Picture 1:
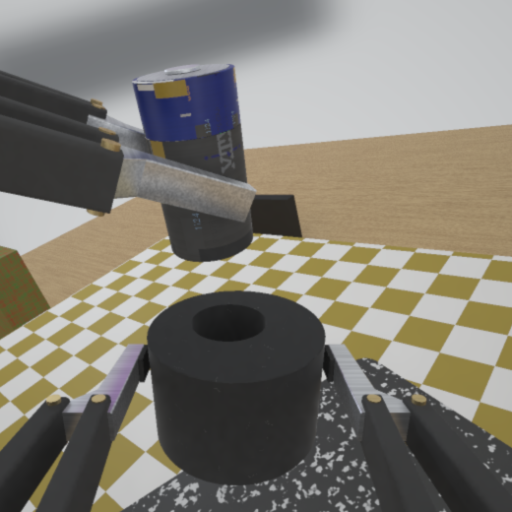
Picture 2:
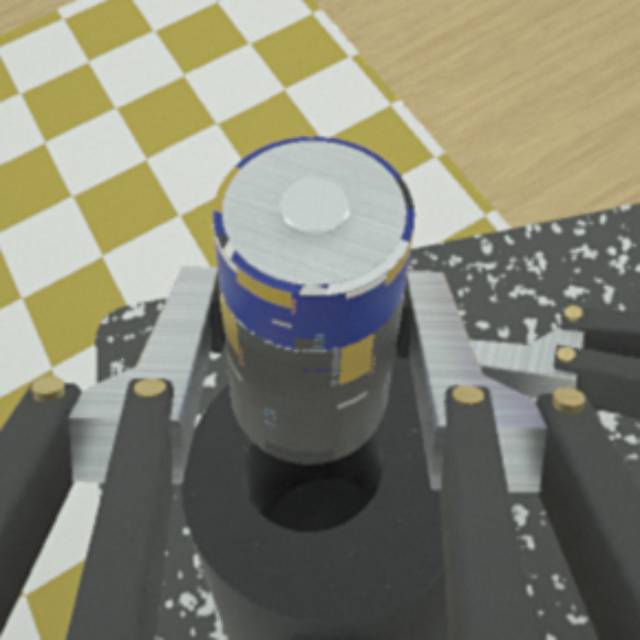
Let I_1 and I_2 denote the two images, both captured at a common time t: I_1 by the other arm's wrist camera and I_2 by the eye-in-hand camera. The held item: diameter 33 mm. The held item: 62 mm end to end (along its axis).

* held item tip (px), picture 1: [212, 241]
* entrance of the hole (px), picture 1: [228, 321]
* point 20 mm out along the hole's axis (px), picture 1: [228, 281]
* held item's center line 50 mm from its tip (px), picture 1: [189, 108]
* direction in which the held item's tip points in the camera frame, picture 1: [0.12, 0.82, 0.55]
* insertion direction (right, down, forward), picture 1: [0.01, 0.91, 0.41]
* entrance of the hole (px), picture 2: [313, 465]
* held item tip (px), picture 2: [309, 388]
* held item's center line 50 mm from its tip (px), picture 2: [313, 248]
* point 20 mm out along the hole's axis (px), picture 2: [304, 416]
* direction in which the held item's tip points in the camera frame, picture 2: [-0.03, 0.68, 0.73]
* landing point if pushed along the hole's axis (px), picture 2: [327, 492]
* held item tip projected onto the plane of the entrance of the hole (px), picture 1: [215, 327]
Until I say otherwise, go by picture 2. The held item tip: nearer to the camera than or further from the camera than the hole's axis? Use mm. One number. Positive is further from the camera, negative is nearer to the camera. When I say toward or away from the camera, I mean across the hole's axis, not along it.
-7.9
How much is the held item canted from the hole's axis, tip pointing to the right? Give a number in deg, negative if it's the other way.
-5
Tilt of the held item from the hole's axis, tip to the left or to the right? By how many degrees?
left, 5 degrees
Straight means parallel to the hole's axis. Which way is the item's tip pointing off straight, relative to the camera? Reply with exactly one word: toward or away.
away
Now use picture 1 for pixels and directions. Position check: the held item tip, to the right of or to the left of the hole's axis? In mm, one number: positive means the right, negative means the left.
-6.1
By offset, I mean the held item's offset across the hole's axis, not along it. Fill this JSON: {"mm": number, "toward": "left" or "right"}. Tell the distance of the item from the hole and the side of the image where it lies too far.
{"mm": 6.1, "toward": "left"}
